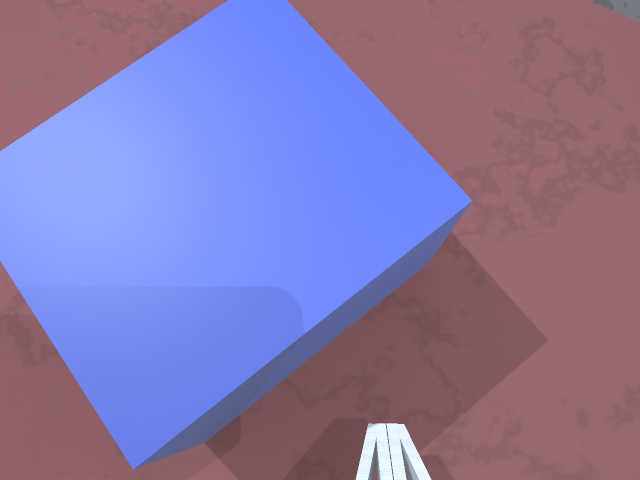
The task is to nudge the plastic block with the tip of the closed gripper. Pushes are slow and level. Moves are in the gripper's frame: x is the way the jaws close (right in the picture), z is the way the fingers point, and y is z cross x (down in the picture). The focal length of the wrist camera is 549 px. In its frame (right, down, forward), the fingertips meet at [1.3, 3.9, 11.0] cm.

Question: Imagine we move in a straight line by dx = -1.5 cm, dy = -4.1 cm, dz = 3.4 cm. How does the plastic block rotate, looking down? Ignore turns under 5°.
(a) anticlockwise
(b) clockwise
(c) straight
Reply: a
